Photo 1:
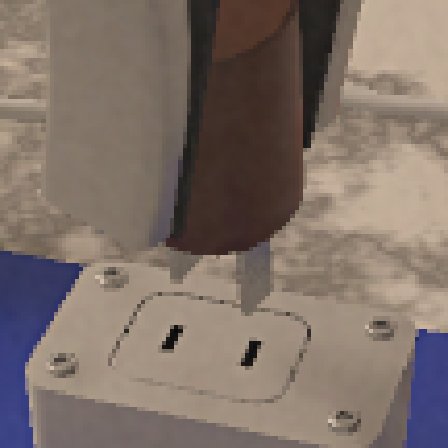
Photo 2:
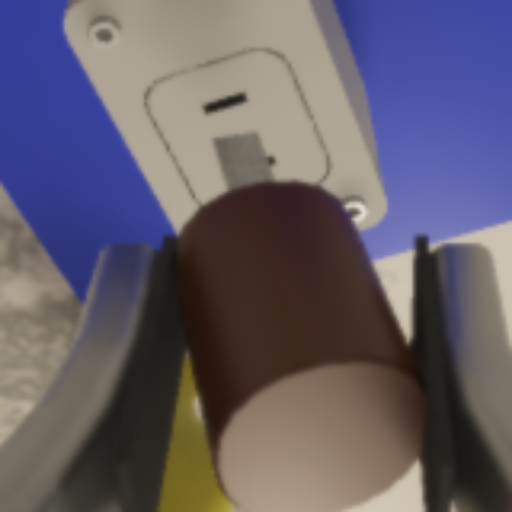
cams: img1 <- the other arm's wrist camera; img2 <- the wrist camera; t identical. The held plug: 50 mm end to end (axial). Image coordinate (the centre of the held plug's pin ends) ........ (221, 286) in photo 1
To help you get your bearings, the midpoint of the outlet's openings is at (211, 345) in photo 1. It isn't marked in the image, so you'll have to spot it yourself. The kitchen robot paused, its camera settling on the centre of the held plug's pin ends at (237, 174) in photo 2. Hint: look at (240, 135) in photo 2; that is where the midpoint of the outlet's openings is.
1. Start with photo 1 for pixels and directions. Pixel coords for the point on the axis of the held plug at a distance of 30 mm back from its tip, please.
(206, 127)

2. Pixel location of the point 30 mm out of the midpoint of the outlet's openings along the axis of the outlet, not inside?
(209, 175)

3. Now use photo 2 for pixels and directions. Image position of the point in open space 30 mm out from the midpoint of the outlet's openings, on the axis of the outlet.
(245, 274)

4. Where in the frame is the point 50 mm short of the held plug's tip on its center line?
(325, 444)

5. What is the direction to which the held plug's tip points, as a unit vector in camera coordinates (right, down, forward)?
[-0.24, -0.56, 0.79]

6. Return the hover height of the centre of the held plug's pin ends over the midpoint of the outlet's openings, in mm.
11.4 mm

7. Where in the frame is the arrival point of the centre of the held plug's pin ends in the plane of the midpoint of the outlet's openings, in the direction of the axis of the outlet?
(236, 126)

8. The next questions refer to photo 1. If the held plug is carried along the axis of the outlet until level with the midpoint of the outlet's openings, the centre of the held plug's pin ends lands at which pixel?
(222, 347)

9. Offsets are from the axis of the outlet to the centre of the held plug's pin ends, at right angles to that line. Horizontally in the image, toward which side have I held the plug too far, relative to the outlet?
The right.

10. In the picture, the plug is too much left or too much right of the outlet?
Too much right

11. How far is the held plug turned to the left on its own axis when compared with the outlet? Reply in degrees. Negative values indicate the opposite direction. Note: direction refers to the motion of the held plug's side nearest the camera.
17.8

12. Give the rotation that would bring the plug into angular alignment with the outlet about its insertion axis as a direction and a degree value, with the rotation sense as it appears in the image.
anticlockwise 17.8 deg

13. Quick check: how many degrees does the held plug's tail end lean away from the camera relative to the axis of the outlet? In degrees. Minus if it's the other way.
-9.6

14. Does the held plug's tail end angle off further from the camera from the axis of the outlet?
no

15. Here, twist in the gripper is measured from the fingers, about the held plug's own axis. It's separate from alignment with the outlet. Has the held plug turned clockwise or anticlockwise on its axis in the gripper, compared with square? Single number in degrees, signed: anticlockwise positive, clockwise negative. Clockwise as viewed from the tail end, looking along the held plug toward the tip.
0.2

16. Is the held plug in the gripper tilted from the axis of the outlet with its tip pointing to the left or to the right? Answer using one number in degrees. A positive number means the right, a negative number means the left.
3.5

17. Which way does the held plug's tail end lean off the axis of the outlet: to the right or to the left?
left

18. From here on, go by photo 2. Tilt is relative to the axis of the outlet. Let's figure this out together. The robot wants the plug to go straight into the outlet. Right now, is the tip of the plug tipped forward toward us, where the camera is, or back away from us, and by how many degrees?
Back away from us, 2.9 degrees.
